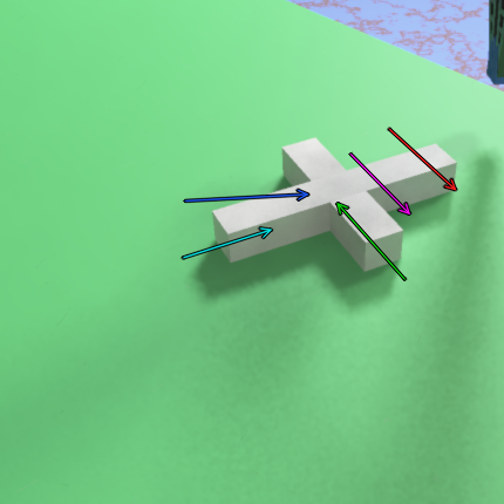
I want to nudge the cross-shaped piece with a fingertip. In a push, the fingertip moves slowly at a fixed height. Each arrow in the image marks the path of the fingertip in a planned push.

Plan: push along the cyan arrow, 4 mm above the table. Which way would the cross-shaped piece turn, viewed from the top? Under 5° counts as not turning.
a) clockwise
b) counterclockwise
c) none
c
